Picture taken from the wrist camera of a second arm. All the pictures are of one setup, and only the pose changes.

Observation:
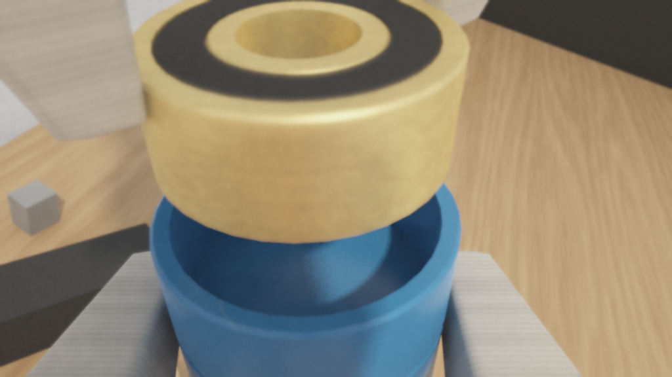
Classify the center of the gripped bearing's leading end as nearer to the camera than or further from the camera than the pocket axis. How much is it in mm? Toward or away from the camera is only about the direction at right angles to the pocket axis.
0.0 mm
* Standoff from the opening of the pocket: 8.4 mm

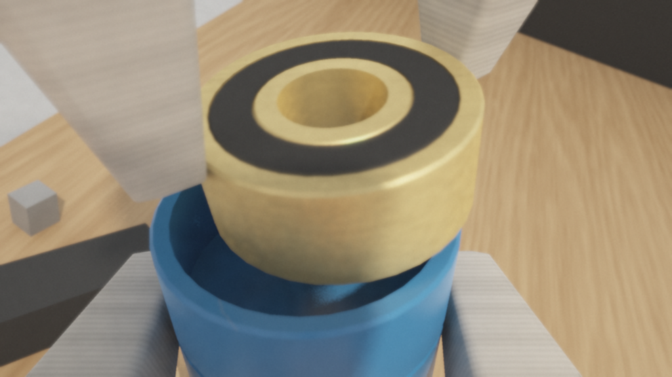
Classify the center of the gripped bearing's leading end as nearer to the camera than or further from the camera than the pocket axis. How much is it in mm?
Further, 2.4 mm
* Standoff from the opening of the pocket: 1.5 mm

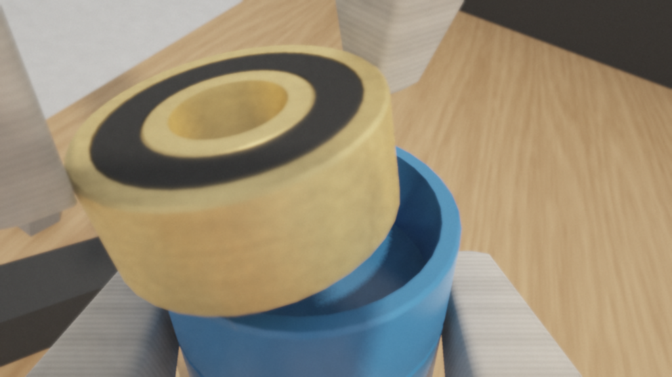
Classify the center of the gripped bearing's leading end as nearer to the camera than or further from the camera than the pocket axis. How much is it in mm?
Nearer, 2.0 mm
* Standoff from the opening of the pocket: 2.8 mm

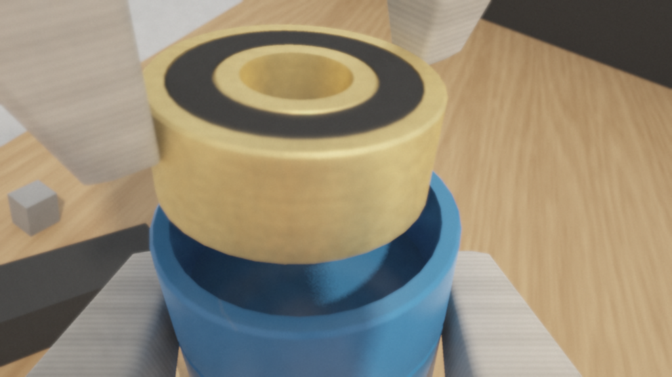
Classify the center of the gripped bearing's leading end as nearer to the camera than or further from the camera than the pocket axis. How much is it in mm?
Further, 2.0 mm
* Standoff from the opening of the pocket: 3.5 mm

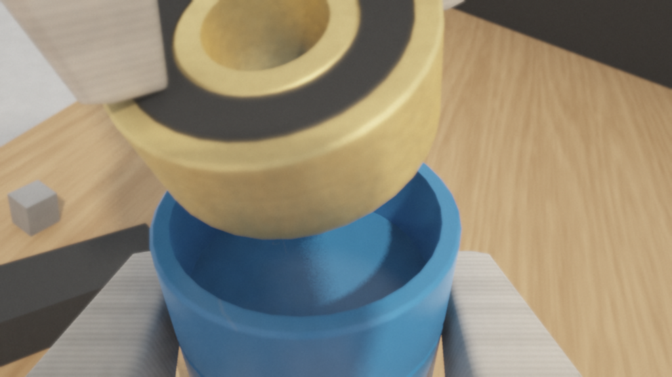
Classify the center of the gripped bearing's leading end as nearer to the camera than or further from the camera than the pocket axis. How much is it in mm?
Further, 2.3 mm
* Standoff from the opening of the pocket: 10.4 mm

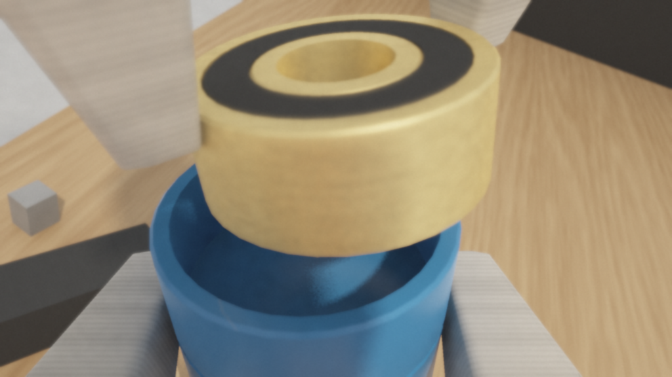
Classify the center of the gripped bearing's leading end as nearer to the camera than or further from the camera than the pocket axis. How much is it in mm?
0.0 mm
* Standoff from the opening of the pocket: 5.6 mm

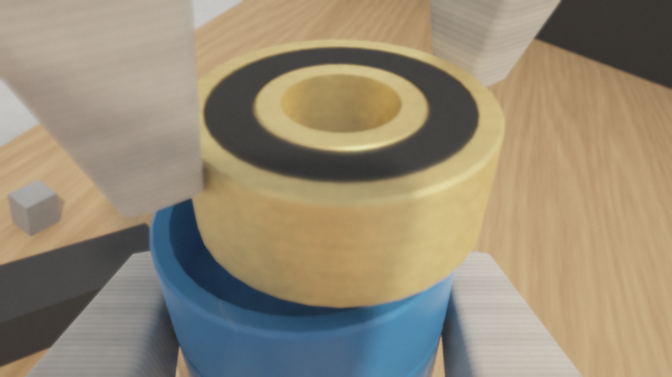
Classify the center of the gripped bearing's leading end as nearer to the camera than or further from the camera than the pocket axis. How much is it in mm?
Nearer, 1.7 mm
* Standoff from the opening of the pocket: 2.9 mm
